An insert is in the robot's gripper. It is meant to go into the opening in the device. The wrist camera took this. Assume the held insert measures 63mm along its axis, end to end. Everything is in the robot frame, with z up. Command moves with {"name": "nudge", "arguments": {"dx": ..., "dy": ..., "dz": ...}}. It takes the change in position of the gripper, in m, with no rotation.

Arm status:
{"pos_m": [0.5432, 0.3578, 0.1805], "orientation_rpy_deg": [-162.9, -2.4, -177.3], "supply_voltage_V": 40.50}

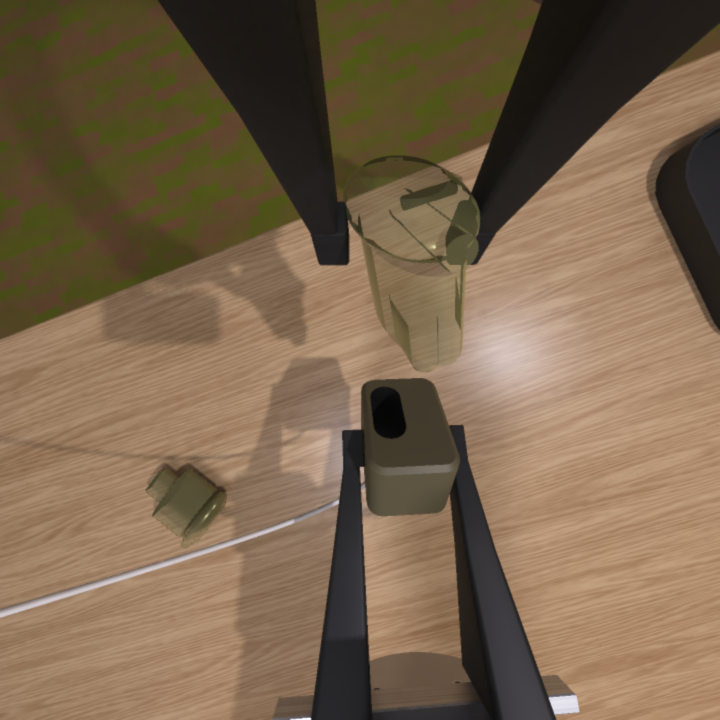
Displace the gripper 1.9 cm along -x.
{"name": "nudge", "arguments": {"dx": -0.0190, "dy": 0.0000, "dz": 0.0000}}
